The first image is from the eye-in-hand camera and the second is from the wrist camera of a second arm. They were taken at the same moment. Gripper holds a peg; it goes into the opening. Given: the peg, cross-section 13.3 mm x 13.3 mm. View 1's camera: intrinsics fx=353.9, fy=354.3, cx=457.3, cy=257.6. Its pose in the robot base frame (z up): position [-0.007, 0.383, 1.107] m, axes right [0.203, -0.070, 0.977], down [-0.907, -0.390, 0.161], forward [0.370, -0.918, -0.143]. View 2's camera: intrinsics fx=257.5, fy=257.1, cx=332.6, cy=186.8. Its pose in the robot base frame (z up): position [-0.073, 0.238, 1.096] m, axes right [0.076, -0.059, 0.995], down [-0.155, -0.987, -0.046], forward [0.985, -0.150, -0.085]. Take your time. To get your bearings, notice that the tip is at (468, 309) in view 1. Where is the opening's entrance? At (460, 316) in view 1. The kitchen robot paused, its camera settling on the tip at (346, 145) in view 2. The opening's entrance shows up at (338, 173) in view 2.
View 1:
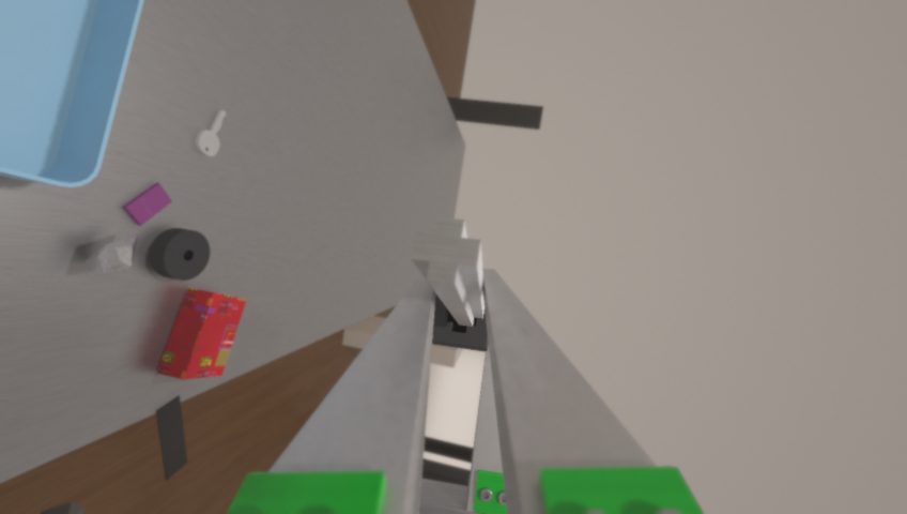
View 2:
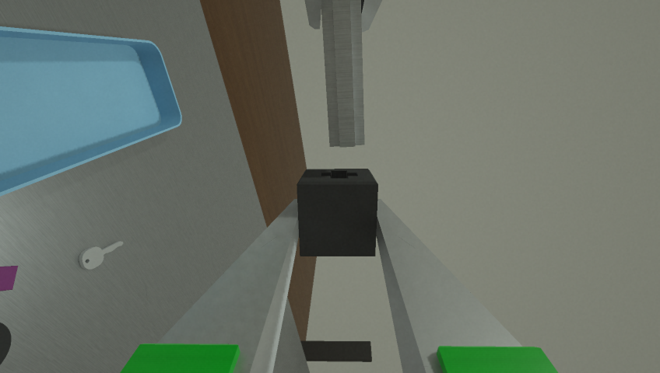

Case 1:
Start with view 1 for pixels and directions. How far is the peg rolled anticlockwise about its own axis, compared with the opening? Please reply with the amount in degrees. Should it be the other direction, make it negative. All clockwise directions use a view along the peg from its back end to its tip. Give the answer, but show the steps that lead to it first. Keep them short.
Across its tip, its midline runs from (452, 307) to (483, 311)
Matched to the opening, that would run from (452, 307) to (483, 311)
So it's rolled about 0°
Answer: 0
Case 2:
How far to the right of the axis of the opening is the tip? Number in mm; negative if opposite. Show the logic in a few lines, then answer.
Tip at (468, 309), opening at (460, 316)
Gap along the axis ≈ 11.1 mm
Pushed straight in, it lands at (468, 313)
Its miss has a component of 7.5 px to the right
Scale that way ≈ 2.24 px/mm
Offset = 7.5 / 2.24 = 3.3 mm
Answer: 3.3
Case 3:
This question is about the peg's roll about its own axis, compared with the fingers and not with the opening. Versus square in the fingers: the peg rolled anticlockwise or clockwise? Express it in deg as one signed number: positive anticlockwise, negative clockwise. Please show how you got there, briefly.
Across its tip, its midline runs from (452, 307) to (483, 311)
Square in the fingers, that would run from (452, 310) to (484, 309)
So it's rolled about 9° clockwise
Answer: -9
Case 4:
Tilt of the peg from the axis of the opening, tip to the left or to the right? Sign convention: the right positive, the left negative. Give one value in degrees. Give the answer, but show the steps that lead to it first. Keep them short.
Tip at (468, 309)
50 mm back along its center line: (458, 283)
If it were straight, that would be at (467, 285)
The difference has a component of 9.0 px to the left
At about 3.54 px/mm, that's 9.0 / 3.54 = 2.5 mm
Its back end leans asin(2.5 / 50) = 3° that way, so its tip points to the right
Answer: 3
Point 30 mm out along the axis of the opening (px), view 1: (458, 306)
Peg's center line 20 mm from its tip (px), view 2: (344, 90)
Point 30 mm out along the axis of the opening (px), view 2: (338, 93)
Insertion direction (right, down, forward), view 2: [0.01, 0.96, 0.26]
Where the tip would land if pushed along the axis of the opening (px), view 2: (346, 172)
